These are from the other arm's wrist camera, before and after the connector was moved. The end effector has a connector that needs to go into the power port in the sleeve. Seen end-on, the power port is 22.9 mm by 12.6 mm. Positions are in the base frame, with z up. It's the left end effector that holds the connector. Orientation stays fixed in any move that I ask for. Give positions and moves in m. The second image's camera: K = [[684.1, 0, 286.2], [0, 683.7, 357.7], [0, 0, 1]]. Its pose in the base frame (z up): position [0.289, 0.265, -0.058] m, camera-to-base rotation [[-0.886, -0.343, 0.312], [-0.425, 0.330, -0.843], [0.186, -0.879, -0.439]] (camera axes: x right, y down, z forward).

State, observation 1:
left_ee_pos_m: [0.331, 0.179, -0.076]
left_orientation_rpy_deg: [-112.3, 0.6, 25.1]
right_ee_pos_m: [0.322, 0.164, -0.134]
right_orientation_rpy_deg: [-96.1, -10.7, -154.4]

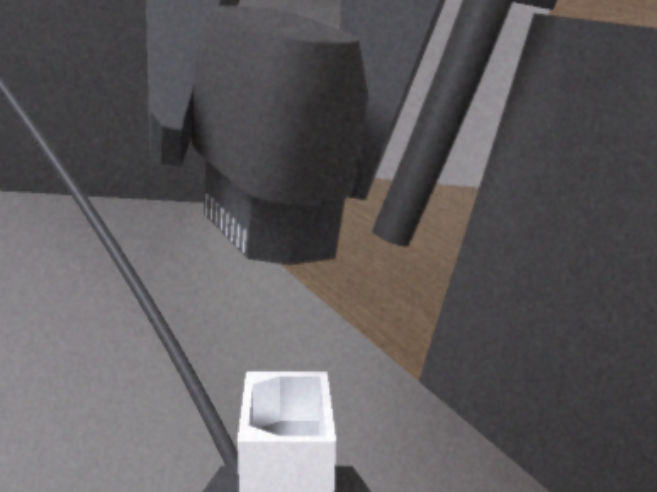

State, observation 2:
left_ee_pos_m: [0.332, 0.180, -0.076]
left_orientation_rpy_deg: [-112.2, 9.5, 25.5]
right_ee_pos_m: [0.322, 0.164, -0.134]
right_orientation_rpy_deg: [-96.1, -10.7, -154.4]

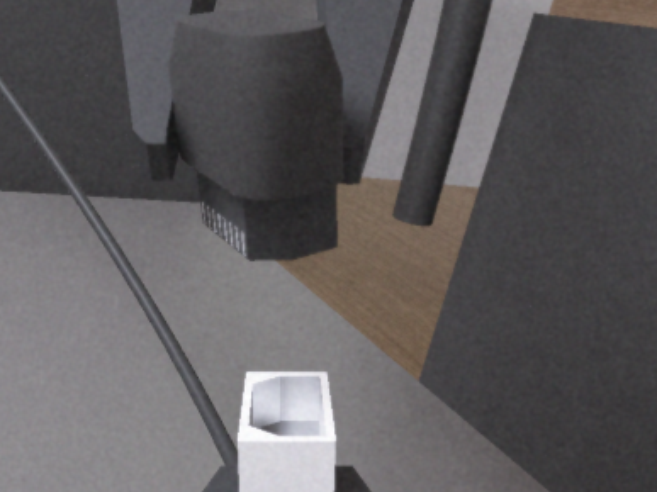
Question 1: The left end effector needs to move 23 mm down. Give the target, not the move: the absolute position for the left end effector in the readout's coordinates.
[0.332, 0.180, -0.099]
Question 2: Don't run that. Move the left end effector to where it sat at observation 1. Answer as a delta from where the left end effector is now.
[-0.001, -0.001, 0.000]
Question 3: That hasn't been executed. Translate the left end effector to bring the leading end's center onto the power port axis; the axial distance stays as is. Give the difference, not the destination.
[-0.002, -0.005, 0.000]
